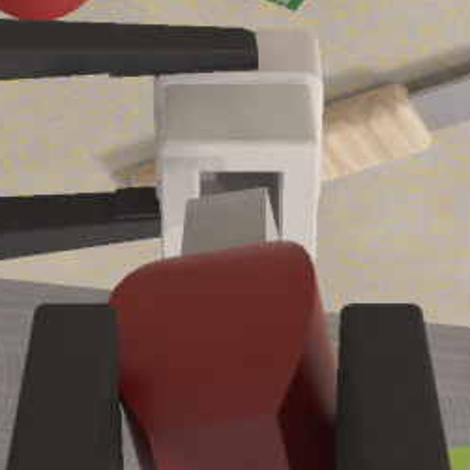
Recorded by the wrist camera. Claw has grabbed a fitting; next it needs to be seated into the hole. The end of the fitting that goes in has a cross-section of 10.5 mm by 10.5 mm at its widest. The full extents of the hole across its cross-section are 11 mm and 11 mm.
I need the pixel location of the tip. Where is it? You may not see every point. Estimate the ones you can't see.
[234, 225]
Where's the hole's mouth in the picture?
[238, 206]
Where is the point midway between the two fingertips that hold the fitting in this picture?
[228, 391]
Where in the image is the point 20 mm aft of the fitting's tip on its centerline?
[229, 330]
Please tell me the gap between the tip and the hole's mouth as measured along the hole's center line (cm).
0.7
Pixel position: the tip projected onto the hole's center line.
[239, 245]
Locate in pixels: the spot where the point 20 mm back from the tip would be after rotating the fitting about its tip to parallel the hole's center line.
[235, 345]
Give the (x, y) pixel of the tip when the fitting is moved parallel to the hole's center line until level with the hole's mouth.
[234, 187]
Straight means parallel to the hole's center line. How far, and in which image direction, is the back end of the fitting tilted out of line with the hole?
2° to the left
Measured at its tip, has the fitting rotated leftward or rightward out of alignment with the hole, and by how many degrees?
Rightward, 2°
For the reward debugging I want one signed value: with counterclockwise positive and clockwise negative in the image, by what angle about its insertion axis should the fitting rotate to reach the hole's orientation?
-12°
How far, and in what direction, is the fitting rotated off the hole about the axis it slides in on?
12 degrees counterclockwise
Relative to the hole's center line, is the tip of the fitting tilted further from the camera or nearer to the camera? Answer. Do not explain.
Further
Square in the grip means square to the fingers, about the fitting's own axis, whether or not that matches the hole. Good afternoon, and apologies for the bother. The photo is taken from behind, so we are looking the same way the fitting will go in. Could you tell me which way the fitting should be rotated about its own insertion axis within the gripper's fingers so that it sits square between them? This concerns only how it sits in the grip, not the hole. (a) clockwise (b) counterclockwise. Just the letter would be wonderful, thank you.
a
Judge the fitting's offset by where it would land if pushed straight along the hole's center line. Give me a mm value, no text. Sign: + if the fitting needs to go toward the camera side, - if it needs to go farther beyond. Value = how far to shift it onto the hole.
-3
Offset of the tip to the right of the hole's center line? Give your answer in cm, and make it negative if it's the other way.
-0.1
